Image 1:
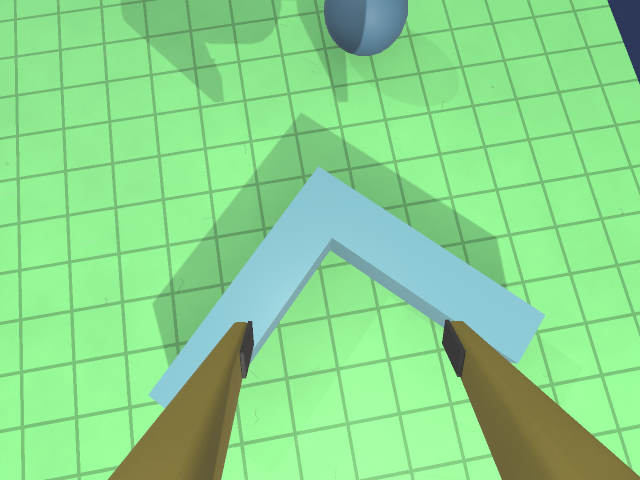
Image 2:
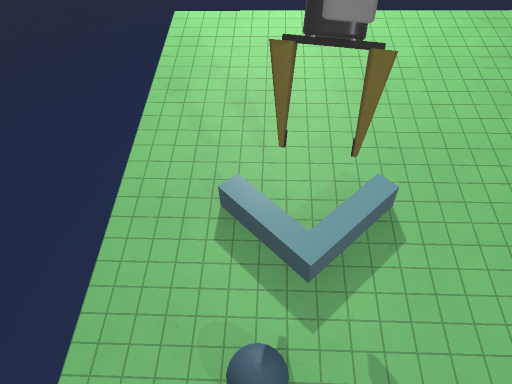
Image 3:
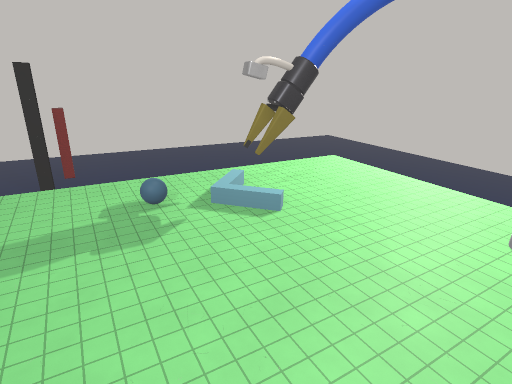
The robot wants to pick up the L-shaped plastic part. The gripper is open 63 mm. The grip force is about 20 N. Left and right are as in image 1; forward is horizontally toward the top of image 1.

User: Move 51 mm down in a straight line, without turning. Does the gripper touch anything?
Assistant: No.
